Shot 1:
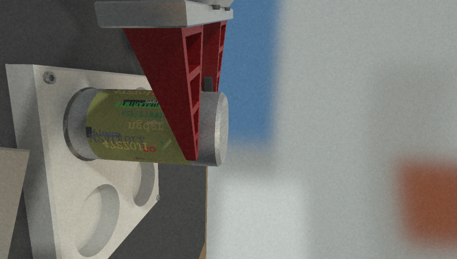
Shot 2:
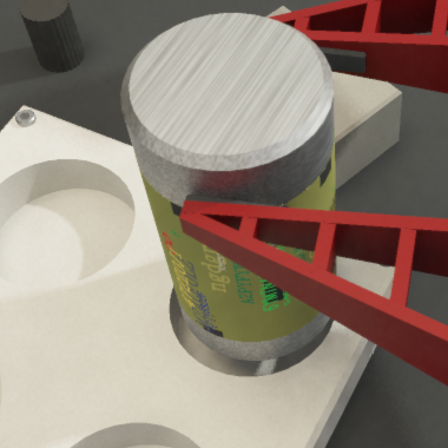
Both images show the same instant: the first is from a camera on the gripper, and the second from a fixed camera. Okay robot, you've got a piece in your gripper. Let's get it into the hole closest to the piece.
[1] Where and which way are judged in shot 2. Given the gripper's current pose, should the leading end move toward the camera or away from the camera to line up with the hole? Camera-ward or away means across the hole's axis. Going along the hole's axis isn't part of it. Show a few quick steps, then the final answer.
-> Shot 2: leading end at (259, 294), hole at (253, 301)
Shot 1: leading end at (91, 123), hole at (92, 124)
Let g be the gap along the axis, d the offset away from shot 2's camera, and s the offset to the right in shot 2
s ≈ 1.8 mm
In shot 2 it looks 1.5 mm out along the axis: 0.52 g + 0.86 d - 0.01 s = 1.5
In shot 1 it looks -0.4 mm out along the axis: 0.81 g - 0.41 d - 0.43 s = -0.4
Solving: g = 1.0 mm, d = 1.1 mm
So: toward
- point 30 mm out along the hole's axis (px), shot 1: (140, 126)
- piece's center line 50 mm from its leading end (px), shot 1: (173, 127)
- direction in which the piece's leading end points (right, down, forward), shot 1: [-0.99, -0.04, 0.11]
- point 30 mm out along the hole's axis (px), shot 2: (242, 236)
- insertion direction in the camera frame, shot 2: [-0.01, 0.53, 0.85]
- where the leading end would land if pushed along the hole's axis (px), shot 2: (259, 296)
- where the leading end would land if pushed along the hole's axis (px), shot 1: (90, 123)
